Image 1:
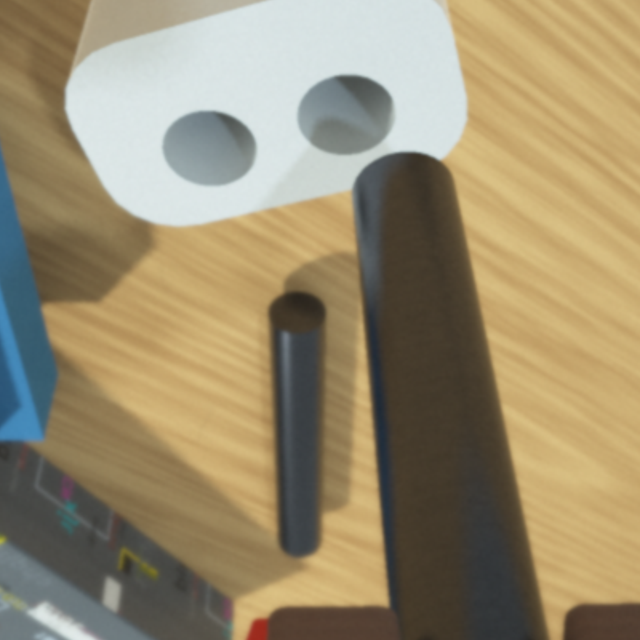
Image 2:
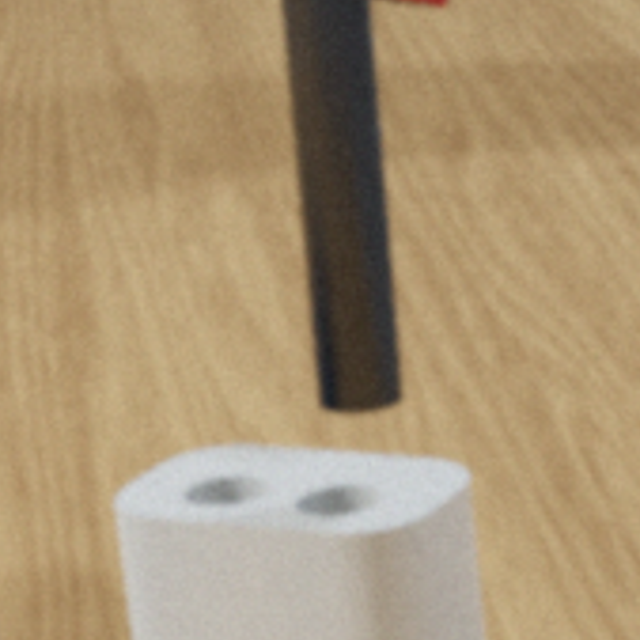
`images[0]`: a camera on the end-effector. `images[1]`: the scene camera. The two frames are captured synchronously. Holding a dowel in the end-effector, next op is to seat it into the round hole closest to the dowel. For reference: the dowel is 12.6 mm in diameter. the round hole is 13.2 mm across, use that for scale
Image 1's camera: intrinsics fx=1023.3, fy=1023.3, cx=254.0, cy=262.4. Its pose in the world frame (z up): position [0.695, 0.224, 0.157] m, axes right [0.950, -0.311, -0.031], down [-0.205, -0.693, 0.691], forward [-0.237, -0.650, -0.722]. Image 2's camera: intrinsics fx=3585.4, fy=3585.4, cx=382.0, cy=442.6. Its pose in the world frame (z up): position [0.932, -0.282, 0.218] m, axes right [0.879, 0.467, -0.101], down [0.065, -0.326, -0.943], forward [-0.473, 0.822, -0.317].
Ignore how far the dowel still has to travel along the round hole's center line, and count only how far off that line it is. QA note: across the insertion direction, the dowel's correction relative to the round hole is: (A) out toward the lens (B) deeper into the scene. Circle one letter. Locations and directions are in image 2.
B
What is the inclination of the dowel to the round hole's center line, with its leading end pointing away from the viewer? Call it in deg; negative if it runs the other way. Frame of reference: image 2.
1
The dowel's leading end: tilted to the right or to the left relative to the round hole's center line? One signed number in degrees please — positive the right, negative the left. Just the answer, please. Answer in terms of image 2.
-1
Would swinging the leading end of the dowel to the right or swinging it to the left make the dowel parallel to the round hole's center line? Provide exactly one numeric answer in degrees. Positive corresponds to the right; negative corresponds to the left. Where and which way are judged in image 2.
1
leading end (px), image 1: [403, 192]
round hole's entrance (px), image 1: [346, 116]
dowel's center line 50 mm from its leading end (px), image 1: [458, 563]
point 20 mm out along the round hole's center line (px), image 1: [351, 214]
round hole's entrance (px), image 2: [340, 500]
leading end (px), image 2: [360, 400]
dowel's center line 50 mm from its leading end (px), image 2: [330, 61]
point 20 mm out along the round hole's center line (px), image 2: [325, 370]
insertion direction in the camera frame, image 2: [0.10, 0.94, 0.32]
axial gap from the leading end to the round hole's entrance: 16.4 mm
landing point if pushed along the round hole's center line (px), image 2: [372, 506]
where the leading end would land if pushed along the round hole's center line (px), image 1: [394, 113]
